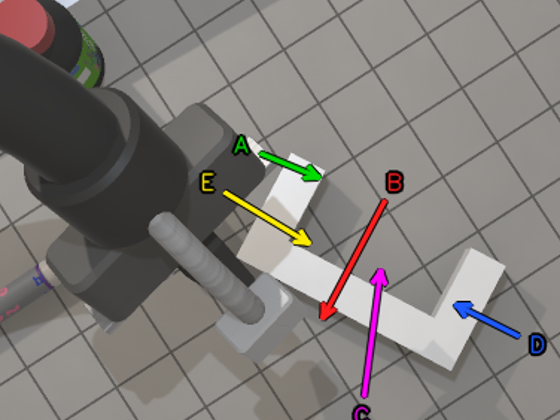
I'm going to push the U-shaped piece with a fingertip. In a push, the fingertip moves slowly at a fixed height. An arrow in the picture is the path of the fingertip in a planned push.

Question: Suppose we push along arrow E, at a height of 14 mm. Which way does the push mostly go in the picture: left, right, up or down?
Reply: right

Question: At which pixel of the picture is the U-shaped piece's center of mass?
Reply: (362, 276)

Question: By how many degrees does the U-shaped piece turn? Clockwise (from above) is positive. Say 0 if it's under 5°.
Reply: 0
